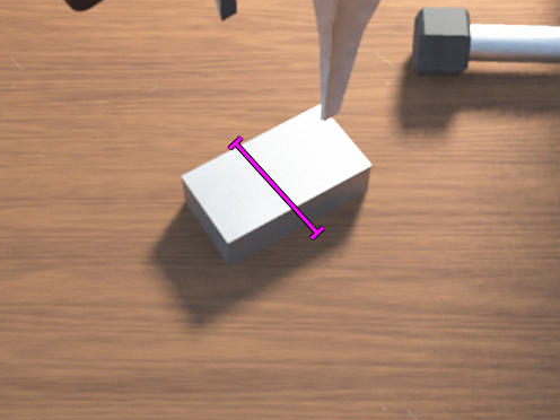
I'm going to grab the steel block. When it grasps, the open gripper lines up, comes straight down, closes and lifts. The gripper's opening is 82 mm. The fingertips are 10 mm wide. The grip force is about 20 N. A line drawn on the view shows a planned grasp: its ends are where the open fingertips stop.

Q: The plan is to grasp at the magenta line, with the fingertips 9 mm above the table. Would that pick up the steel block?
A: Yes
